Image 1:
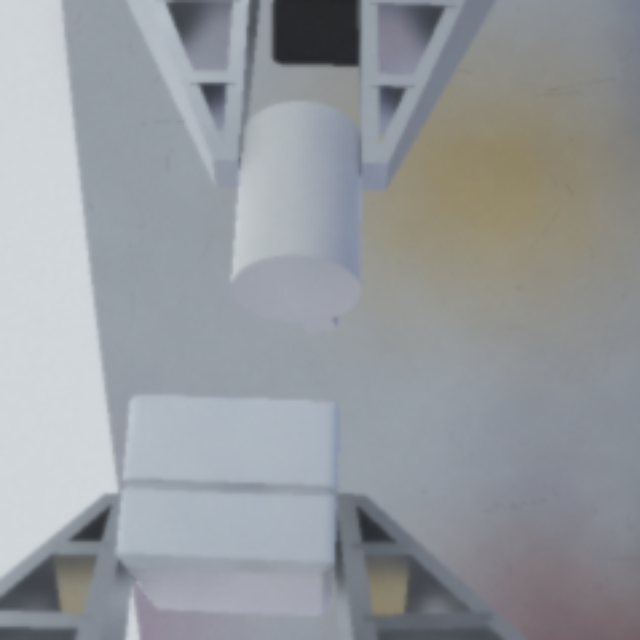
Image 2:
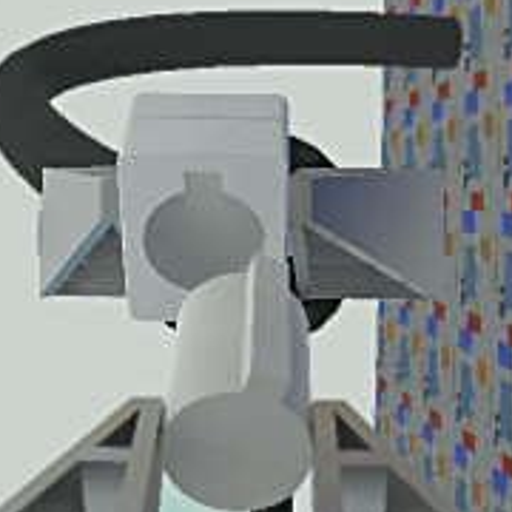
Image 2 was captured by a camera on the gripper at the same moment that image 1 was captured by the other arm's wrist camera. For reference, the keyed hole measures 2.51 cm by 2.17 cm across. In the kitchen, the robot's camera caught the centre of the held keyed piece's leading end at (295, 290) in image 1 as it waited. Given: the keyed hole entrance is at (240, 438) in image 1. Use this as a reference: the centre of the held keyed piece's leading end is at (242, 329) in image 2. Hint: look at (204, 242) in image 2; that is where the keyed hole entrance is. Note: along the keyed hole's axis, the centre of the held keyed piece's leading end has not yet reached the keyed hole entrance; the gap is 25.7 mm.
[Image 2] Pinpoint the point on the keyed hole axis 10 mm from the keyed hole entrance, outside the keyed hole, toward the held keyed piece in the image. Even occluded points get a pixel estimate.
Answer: (201, 275)

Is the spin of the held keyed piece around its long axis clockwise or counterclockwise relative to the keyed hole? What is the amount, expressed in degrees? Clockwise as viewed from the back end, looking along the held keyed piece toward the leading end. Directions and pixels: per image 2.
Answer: Clockwise, 19°

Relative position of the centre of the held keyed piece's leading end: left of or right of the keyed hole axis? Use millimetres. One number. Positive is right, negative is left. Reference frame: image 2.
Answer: 7

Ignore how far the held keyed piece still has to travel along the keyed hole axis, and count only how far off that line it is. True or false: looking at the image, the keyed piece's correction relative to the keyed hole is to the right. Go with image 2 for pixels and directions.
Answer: False

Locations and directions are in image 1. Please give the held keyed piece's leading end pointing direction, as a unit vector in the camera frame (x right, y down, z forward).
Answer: [-0.05, 0.89, -0.46]

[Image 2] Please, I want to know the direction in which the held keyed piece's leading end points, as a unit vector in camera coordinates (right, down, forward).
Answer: [-0.01, -0.48, 0.87]

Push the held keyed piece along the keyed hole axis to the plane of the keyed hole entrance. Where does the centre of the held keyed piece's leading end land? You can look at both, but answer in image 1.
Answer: (289, 442)

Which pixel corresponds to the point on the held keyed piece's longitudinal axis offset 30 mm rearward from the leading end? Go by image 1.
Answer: (301, 145)

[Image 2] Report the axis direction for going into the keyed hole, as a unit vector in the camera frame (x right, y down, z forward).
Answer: [-0.01, -0.57, 0.82]

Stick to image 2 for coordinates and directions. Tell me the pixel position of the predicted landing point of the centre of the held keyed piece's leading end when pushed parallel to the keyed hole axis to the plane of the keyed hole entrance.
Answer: (246, 239)

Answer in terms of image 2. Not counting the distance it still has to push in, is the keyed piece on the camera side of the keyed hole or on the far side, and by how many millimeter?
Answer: On the camera side, 1 mm.

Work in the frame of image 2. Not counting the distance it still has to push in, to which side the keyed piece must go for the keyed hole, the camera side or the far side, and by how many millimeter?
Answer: To the far side, 1 mm.

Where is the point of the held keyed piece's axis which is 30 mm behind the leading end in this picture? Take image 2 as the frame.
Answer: (236, 448)

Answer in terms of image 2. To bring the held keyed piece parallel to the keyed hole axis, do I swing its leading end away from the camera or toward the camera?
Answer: Toward

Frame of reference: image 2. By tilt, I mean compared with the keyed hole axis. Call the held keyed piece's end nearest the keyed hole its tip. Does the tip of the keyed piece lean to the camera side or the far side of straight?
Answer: It leans to the far side, by 5°.

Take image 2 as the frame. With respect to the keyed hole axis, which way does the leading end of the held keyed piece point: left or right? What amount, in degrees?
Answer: Right, 1°

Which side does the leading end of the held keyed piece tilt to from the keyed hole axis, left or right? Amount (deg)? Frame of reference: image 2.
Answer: Right, 1°

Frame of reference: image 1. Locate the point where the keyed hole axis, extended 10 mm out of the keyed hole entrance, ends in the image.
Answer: (244, 377)

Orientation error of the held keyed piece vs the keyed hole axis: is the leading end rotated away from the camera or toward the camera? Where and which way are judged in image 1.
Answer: Toward

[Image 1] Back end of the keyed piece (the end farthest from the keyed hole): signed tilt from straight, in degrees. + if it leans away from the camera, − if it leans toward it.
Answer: 6°
